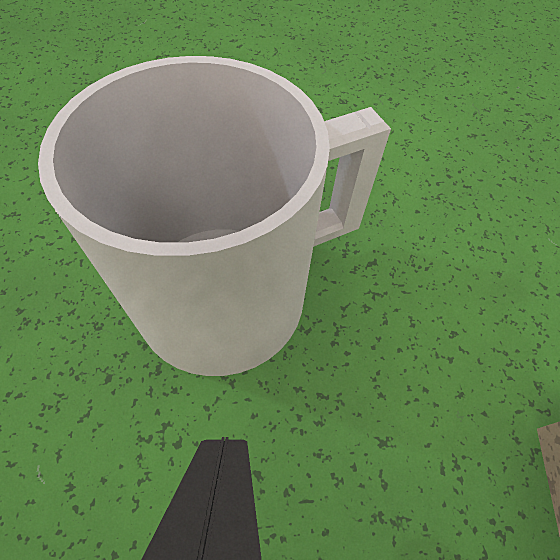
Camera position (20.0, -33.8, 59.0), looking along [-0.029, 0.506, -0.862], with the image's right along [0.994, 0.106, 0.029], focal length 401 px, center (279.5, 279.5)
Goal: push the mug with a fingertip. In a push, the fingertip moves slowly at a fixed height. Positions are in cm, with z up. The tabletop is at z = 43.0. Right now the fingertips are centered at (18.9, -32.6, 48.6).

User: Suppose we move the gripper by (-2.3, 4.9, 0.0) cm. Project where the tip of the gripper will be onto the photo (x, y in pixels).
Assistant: (178, 268)

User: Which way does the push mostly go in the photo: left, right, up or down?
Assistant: up

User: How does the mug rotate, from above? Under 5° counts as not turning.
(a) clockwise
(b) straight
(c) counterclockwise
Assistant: a

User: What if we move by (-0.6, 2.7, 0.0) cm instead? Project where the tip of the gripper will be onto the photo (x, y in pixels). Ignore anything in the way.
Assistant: (219, 344)

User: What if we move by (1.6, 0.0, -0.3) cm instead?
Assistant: (293, 461)

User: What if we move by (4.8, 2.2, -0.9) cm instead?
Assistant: (409, 391)

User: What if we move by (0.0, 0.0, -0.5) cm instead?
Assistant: (227, 452)
